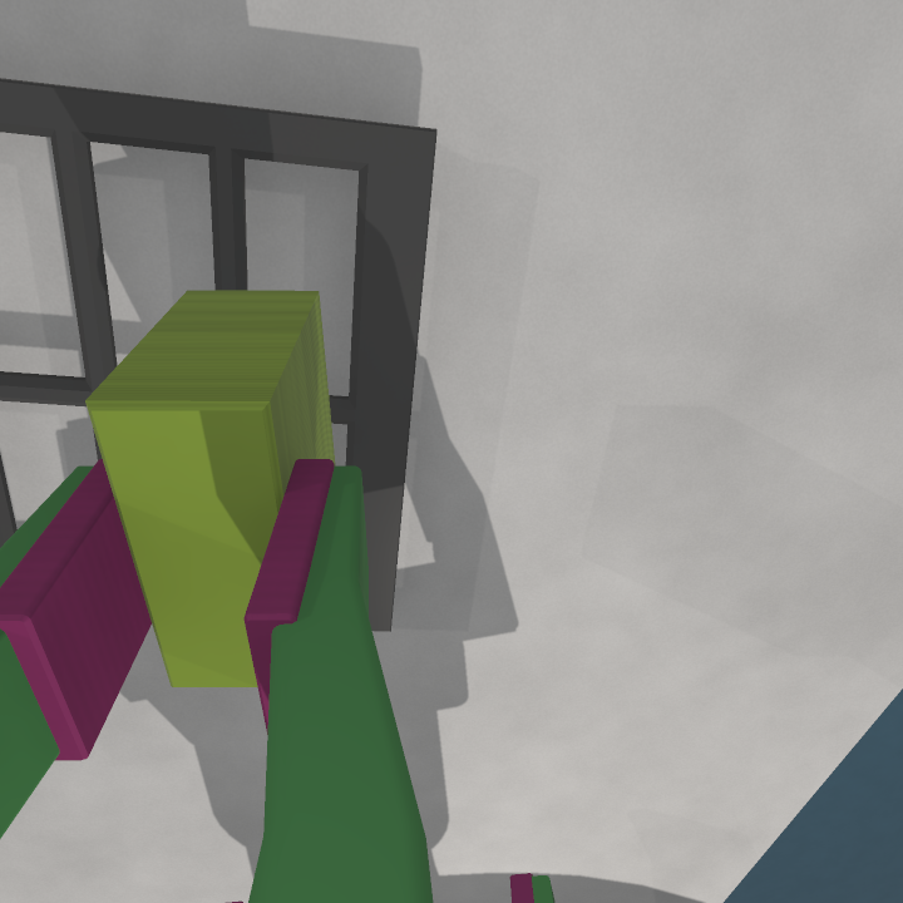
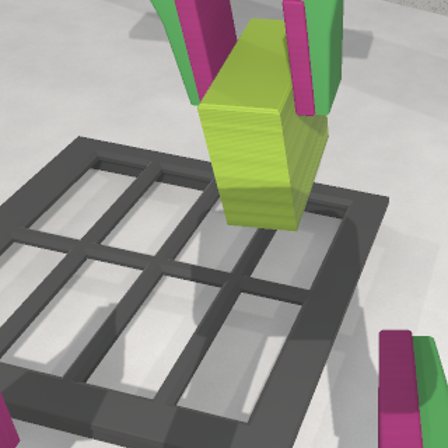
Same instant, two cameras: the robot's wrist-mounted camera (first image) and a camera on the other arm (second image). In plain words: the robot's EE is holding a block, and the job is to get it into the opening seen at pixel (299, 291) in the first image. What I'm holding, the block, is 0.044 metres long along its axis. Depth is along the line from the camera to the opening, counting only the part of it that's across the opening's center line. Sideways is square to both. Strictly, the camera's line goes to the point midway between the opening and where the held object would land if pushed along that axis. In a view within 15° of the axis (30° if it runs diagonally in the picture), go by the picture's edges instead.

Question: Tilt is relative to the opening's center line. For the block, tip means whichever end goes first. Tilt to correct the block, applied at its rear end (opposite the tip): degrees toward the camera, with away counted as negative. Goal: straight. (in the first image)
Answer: 4°
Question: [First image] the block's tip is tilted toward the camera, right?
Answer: yes
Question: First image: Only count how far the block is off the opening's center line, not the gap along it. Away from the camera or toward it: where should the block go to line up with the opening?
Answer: Toward it
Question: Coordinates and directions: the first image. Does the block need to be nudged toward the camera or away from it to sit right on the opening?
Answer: Toward it
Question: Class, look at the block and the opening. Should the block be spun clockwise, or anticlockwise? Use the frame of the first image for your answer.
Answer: clockwise
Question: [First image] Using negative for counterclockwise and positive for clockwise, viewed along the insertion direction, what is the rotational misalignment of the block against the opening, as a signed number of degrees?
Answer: -6°
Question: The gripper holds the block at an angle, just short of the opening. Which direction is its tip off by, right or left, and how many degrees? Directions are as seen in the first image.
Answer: Right, 2 degrees
